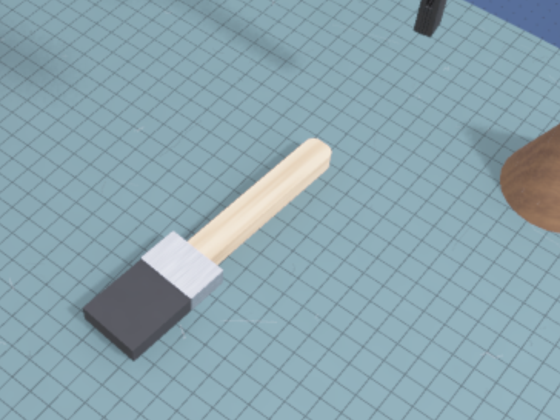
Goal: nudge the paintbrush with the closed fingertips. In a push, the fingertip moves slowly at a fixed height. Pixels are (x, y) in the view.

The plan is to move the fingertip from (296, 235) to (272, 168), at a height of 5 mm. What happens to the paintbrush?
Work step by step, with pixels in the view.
In the view, it goes mostly up.
The center of mass is at (203, 252).
The push's line passes right of the center of mass.
Pushing up, right of the center of mass, turns it counterclockwise.
Answer: It slides, and turns counterclockwise by about 15° (seen from above).
